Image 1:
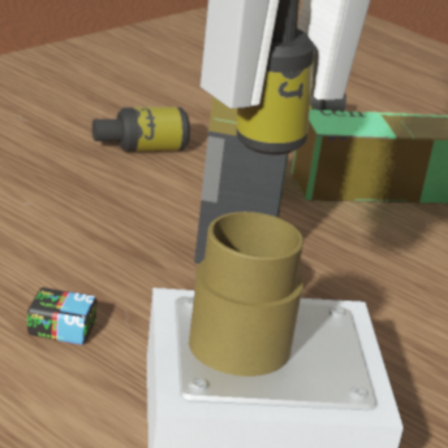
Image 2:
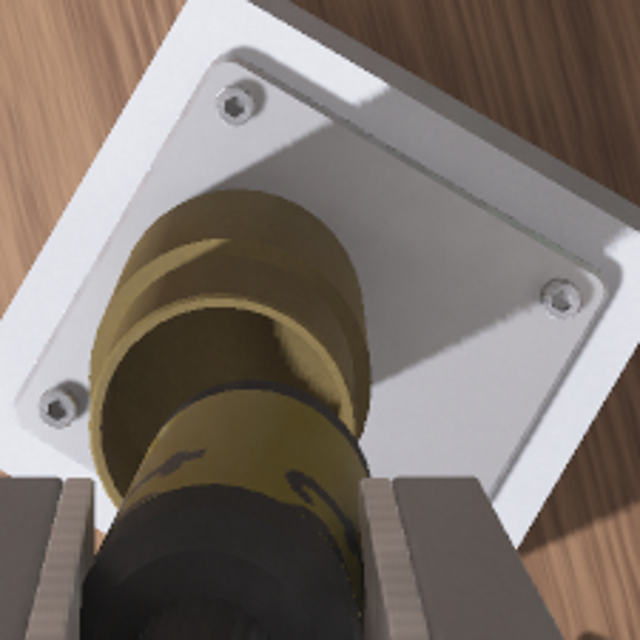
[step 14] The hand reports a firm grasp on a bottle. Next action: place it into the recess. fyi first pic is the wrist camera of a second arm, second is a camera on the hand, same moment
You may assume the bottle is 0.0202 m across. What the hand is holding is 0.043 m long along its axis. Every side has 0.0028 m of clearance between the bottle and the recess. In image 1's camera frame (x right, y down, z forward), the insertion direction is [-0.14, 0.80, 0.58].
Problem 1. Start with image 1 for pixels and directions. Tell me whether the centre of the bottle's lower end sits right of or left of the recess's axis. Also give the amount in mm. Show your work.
Leading end at [271, 142], recess at [256, 234]
Gap along the axis ≈ 26.4 mm
Pushed straight in, it lands at [259, 223]
Its miss has a component of 1.8 px right
Scale that way ≈ 3.38 px/mm
Offset = 1.8 / 3.38 = 0.5 mm
Final answer: 0.5 mm right

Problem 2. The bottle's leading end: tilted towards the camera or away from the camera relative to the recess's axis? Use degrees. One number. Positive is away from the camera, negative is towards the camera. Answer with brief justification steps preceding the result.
If it were straight, the bottle would be seen about 66° from end-on
It's seen about 64° from end-on
Its tail end leans 66 - 64 = 2° towards the camera, so its leading end points away from the camera
Final answer: 2

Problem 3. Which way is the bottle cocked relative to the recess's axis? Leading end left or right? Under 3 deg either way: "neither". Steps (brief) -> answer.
Leading end at [271, 142]
30 mm back along its center line: [277, 40]
If it were straight, that would be at [286, 39]
The difference has a component of 8.6 px left
At about 3.71 px/mm, that's 8.6 / 3.71 = 2.3 mm
Its tail end leans asin(2.3 / 30) = 4° that way, so its leading end points right
Final answer: Right

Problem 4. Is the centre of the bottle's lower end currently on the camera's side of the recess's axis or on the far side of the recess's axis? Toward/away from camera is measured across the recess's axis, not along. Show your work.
Image 1: leading end at [271, 142], recess at [256, 234]
Image 2: leading end at [260, 488], recess at [222, 430]
Let g be the gap along the axis, d the offset away from image 1's camera, and s the offset to the right in image 1
s ≈ 0.5 mm
In image 1 it looks 26.5 mm out along the axis: 0.88 g + 0.47 d = 26.5
In image 2 it looks 4.2 mm out along the axis: 0.36 g - 0.8 d + 0.48 s = 4.2
Solving: g = 26.4 mm, d = 6.9 mm
Final answer: Far side
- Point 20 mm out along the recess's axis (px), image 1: [265, 172]
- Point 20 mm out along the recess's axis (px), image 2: [210, 512]
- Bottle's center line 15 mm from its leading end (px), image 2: [237, 564]
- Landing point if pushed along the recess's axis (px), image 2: [267, 383]

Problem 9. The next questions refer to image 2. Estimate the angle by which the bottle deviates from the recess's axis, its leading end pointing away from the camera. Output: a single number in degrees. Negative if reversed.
0
